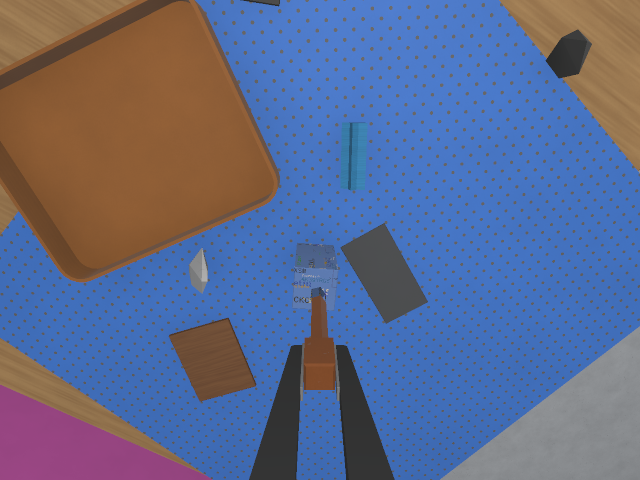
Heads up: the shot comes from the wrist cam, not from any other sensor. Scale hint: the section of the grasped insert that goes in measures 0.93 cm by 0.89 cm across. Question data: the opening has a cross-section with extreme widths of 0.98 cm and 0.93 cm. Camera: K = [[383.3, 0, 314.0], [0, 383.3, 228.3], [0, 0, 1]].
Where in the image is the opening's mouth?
(317, 293)
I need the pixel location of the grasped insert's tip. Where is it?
(318, 301)
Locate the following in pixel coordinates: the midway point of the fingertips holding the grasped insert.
(319, 350)
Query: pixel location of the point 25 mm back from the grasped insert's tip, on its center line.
(318, 323)
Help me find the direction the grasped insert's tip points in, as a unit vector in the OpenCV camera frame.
[0.00, -0.28, 0.96]
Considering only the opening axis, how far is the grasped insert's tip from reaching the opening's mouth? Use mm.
11.2 mm
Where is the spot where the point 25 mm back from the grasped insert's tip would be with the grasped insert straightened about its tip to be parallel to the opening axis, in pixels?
(319, 323)
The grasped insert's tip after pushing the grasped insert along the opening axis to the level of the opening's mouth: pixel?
(317, 293)
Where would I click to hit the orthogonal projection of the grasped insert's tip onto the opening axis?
(317, 301)
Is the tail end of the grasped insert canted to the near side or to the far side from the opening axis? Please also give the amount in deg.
0.2° to the far side
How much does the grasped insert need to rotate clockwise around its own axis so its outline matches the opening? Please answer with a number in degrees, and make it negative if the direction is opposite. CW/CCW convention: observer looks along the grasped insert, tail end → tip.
4.5
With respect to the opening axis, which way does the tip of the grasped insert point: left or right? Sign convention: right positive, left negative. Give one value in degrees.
0.9
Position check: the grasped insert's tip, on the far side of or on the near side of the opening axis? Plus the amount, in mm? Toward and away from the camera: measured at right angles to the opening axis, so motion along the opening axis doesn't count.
0.0 mm
